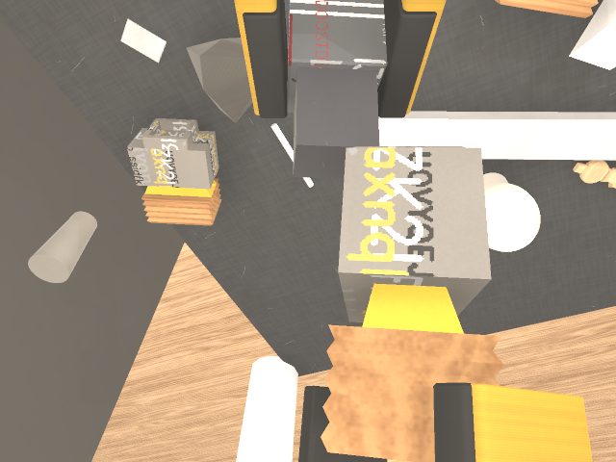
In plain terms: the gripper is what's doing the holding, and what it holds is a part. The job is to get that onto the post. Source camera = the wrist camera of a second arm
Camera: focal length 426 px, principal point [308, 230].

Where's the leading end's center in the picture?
[403, 175]
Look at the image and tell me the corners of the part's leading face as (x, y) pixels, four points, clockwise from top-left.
[348, 145], [469, 145], [449, 200], [352, 198]
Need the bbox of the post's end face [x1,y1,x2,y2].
[293, 144, 379, 179]
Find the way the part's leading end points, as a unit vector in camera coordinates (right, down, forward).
[0.09, -0.92, 0.38]
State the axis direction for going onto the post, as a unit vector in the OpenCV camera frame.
[0.01, -0.97, 0.26]
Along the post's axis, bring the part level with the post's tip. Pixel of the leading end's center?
[403, 166]
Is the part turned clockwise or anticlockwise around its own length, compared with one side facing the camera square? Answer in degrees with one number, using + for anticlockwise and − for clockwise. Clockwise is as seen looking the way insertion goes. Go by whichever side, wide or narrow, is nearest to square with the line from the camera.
-4
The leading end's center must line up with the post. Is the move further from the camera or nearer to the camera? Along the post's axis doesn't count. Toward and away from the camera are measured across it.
nearer
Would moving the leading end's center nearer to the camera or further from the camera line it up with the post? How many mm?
4 mm nearer
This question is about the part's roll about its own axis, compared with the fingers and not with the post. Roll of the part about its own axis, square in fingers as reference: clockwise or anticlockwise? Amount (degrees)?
28 degrees anticlockwise
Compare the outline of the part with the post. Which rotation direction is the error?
Counterclockwise
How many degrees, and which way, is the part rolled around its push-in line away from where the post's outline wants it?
12° counterclockwise.
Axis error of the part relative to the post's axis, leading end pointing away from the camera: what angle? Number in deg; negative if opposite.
8
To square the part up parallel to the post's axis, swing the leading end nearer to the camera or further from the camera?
nearer
